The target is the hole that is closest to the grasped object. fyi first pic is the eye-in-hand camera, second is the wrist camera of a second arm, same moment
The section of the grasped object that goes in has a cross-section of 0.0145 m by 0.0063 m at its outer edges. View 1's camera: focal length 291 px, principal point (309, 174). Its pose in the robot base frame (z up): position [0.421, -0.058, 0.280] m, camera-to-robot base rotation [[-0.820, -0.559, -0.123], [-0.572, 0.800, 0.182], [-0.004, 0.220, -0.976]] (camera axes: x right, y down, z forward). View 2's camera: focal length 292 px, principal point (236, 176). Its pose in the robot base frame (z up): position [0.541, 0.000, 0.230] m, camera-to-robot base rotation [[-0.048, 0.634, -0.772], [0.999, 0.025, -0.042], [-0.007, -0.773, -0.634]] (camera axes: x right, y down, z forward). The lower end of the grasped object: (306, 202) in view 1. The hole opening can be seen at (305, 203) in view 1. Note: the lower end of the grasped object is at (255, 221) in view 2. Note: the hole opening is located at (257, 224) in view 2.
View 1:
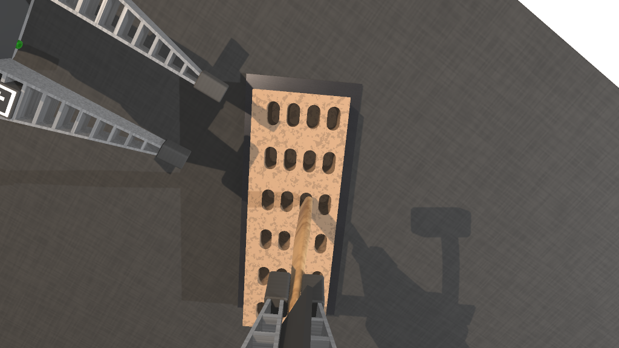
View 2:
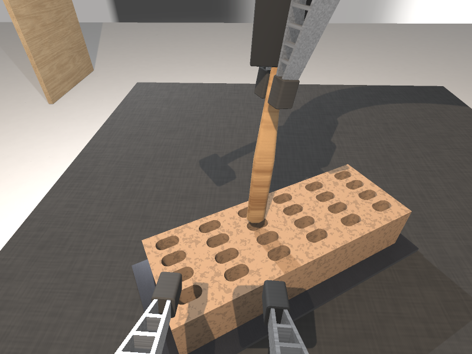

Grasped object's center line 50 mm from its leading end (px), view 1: (303, 230)
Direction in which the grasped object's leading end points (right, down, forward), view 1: [0.04, -0.27, 0.96]
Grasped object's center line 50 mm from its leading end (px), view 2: (262, 173)
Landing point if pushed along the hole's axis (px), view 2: (254, 224)
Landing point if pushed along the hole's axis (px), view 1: (306, 200)

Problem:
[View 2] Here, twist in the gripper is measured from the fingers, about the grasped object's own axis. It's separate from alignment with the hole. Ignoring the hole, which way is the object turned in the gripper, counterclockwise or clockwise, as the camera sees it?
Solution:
It's turned clockwise in the gripper.

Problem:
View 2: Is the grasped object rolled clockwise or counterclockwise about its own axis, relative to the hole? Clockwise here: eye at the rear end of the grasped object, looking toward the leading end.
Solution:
Clockwise

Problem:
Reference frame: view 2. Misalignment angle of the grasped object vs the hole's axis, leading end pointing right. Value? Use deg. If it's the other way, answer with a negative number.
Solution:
-3.7

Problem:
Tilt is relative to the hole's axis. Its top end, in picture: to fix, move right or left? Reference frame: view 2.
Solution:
left

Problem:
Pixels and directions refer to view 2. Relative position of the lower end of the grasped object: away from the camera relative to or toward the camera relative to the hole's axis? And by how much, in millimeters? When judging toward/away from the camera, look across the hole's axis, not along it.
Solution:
Toward, 0.7 mm

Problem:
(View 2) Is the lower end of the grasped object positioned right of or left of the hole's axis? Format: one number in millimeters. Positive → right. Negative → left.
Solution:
-2.1

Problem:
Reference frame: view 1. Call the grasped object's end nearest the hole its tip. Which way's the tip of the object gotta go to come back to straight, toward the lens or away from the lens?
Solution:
Away

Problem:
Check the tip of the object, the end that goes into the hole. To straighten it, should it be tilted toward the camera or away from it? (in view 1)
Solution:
Away from it

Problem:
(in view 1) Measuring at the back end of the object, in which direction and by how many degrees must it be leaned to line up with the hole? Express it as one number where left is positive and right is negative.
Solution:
-1.8°

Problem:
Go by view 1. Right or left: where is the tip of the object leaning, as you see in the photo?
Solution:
right
